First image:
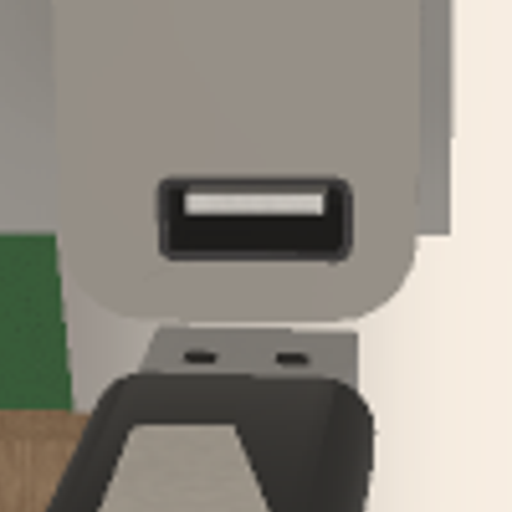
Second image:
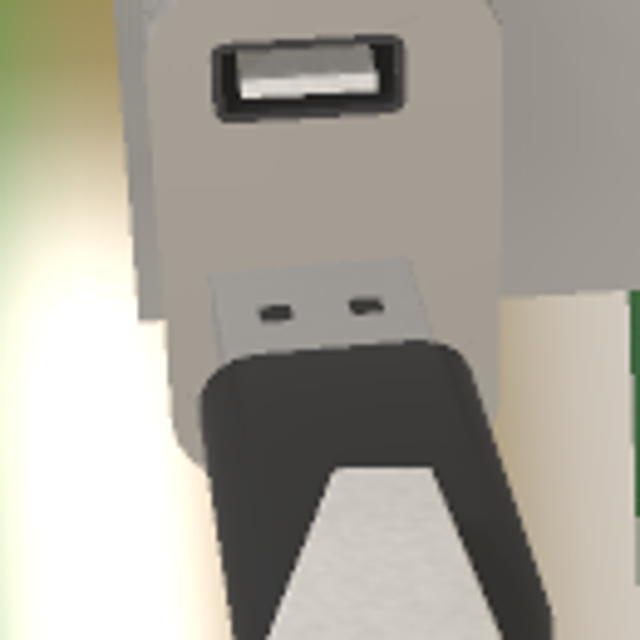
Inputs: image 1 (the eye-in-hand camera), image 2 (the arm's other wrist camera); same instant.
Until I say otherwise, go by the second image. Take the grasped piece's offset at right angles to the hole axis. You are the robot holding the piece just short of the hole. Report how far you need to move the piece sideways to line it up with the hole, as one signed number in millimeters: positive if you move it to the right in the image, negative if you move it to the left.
+2.1 mm
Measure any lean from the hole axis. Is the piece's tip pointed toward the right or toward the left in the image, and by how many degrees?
Toward the left, 2.5°
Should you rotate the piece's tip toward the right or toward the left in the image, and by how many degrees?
Toward the right, 2.5°
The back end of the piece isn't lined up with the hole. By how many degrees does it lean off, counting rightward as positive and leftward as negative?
+2.5°
